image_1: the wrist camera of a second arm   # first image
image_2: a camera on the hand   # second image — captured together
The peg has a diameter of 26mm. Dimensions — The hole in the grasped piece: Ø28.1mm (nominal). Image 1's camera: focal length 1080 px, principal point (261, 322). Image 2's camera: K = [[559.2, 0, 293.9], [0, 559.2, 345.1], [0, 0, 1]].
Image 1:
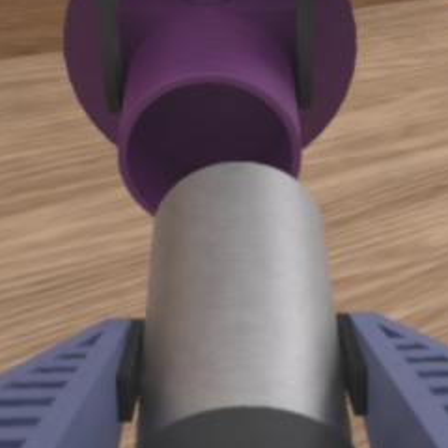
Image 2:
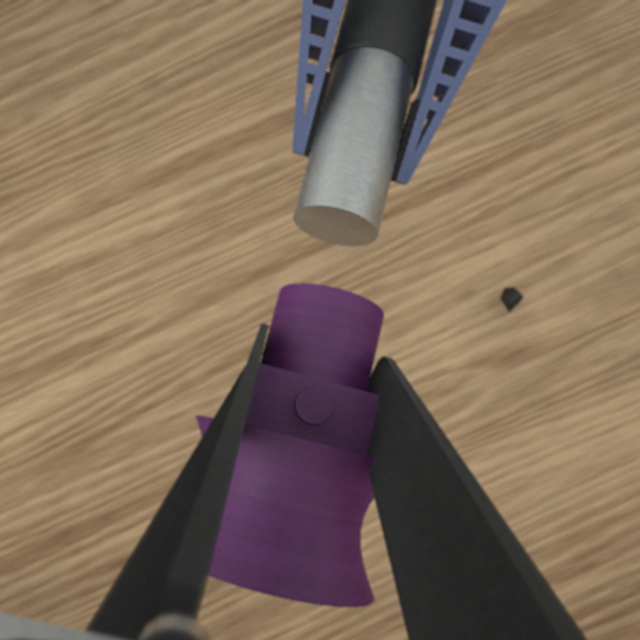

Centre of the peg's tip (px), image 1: (238, 236)
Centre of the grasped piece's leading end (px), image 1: (209, 158)
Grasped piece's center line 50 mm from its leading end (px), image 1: (211, 34)
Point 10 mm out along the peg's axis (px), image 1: (237, 201)
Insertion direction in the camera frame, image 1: [0.03, 0.63, -0.78]
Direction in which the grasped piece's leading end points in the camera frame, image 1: [0.03, 0.63, -0.78]
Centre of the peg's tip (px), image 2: (335, 227)
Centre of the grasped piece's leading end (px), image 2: (331, 303)
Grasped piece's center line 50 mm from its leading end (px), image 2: (289, 474)
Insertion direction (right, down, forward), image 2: [0.24, -0.95, 0.19]
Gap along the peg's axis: 23.2 mm
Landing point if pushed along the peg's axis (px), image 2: (349, 231)
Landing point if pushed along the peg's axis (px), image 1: (209, 236)

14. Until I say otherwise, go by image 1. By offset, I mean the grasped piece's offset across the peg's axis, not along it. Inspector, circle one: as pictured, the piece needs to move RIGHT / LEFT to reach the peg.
Right

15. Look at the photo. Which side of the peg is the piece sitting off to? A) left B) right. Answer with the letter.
A
